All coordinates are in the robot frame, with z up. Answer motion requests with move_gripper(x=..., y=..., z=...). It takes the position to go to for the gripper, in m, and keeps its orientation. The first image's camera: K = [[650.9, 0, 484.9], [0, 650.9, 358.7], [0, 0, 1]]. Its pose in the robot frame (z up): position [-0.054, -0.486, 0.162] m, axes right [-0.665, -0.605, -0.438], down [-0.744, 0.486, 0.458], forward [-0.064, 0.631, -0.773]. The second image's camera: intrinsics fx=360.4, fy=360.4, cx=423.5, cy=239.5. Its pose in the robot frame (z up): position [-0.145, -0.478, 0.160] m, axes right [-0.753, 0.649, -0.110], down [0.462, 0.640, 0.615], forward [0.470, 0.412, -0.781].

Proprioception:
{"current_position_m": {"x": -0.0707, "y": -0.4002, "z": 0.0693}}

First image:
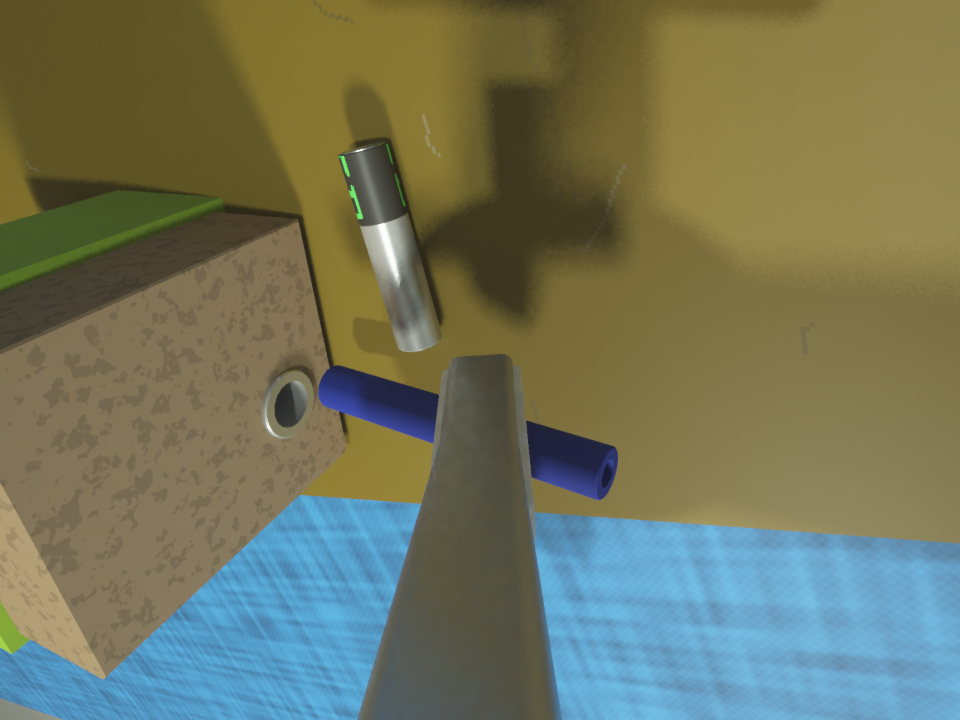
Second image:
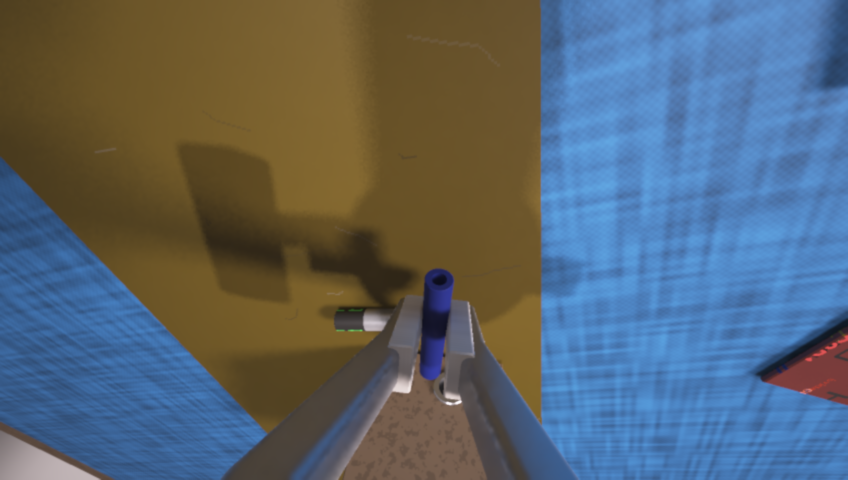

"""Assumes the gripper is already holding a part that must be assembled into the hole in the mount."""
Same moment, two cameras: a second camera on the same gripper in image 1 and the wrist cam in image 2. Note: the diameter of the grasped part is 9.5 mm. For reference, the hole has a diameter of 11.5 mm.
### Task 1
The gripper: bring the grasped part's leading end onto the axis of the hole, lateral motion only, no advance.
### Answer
move_gripper(x=-0.0784, y=-0.3930, z=0.0660)
